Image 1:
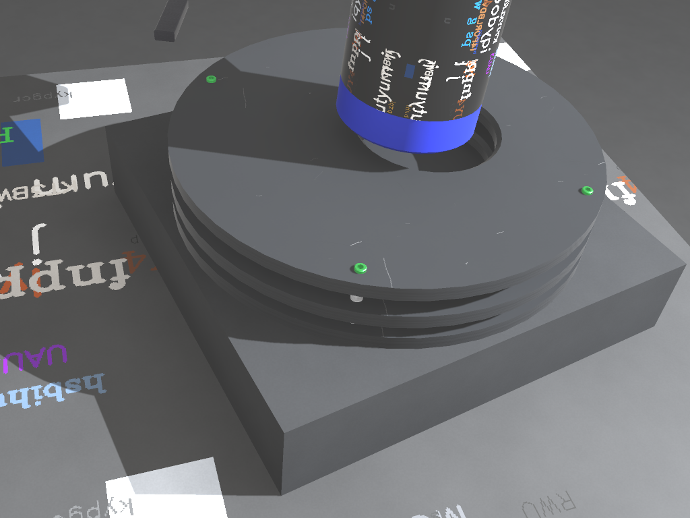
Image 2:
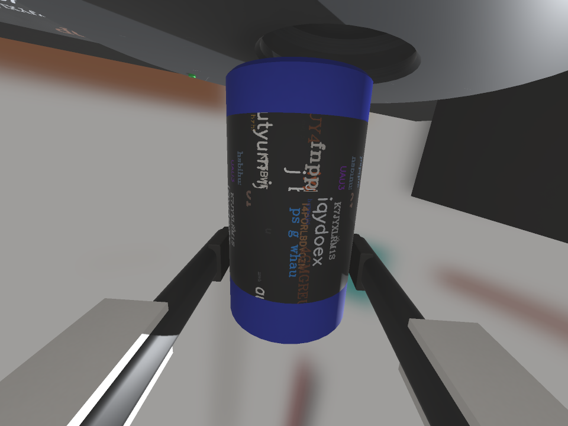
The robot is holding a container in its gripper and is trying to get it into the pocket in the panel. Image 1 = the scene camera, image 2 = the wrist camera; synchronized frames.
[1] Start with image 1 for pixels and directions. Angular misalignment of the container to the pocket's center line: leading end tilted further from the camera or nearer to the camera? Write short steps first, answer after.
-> If it were straight, the container would be seen about 57° from end-on
It's seen about 61° from end-on
Its rear end leans 61 - 57 = 4° further from the camera, so its leading end points nearer to the camera
Final answer: Nearer
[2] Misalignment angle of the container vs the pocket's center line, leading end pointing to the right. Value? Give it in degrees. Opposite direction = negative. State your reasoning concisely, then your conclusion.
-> Leading end at (405, 117)
50 mm back along its center line: (428, 11)
If it were straight, that would be at (421, 13)
The difference has a component of 6.4 px to the right
At about 2.44 px/mm, that's 6.4 / 2.44 = 2.6 mm
Its rear end leans asin(2.6 / 50) = 3° that way, so its leading end points to the left
Final answer: -3
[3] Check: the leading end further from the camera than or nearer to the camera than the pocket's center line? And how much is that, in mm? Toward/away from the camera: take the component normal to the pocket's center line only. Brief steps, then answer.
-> Image 1: leading end at (405, 117), pocket at (427, 126)
Image 2: leading end at (298, 80), pocket at (333, 63)
Let g be the gap along the axis, d the offset away from image 1's camera, and s the offset to the right in image 1
s ≈ -11.1 mm
In image 1 it looks 2.5 mm out along the axis: 0.84 g + 0.55 d + 0.01 s = 2.5
In image 2 it looks 7.8 mm out along the axis: 0.96 g - 0.17 d + 0.23 s = 7.8
Solving: g = 9.2 mm, d = -9.2 mm
Final answer: Nearer, 9.2 mm
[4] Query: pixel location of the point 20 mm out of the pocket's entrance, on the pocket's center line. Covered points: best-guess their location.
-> (434, 89)
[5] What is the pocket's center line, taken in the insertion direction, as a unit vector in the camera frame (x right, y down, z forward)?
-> [-0.08, 0.72, 0.69]
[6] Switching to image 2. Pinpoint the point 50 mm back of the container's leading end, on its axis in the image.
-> (292, 191)
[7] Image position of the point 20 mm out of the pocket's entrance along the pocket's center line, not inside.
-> (325, 111)
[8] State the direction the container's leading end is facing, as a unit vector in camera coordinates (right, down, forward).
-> [0.04, -0.96, -0.27]
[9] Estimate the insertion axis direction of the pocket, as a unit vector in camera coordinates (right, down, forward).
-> [0.12, -0.95, -0.28]
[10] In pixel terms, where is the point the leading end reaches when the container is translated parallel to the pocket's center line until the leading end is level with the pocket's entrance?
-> (301, 57)
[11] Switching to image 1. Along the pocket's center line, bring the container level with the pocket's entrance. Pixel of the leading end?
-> (402, 133)
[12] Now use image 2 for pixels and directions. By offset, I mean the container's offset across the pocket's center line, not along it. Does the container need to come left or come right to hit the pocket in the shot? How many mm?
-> Right, 14.1 mm
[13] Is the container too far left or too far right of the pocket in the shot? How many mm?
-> Left, 14.1 mm
